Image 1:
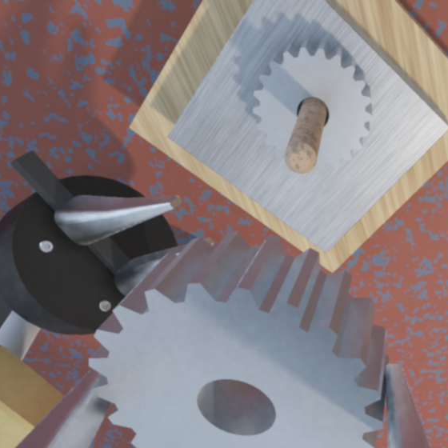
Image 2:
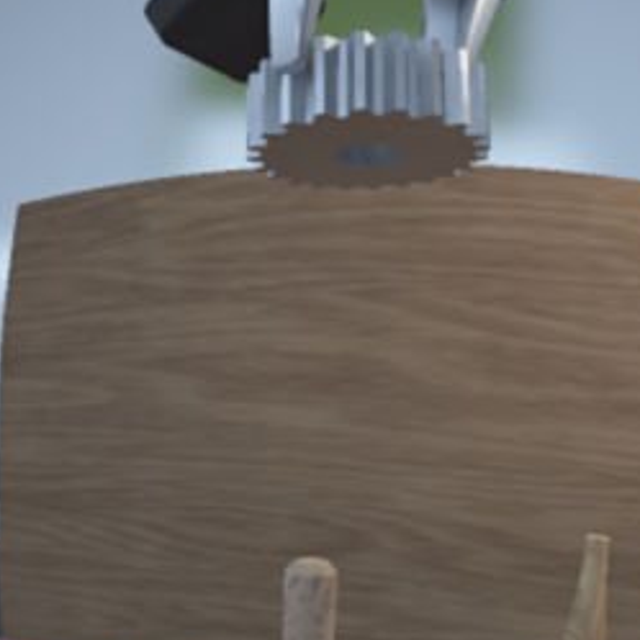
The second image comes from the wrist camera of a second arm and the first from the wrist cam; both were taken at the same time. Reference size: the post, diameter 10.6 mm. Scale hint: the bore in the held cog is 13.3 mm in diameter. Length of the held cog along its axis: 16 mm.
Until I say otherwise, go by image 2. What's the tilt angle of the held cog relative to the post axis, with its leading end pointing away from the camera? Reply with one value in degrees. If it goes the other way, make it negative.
2.8
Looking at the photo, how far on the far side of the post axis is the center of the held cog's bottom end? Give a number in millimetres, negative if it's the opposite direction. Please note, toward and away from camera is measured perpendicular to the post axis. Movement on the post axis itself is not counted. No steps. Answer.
-1.6
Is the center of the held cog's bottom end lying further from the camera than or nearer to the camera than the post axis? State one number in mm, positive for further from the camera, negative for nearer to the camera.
-1.6
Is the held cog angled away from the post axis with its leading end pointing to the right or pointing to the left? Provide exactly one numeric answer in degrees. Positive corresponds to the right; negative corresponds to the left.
6.5
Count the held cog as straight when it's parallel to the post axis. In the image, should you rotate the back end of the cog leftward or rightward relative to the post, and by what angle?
Rightward, 6.5°
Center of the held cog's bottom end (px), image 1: (264, 346)
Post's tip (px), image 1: (299, 160)
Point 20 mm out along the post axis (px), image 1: (292, 186)
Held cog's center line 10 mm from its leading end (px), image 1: (248, 381)
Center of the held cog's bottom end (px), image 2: (368, 155)
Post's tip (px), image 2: (311, 561)
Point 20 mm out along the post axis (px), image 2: (316, 461)
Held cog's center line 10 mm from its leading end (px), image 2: (367, 112)
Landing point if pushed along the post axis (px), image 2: (334, 563)
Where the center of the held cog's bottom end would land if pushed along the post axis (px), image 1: (305, 174)
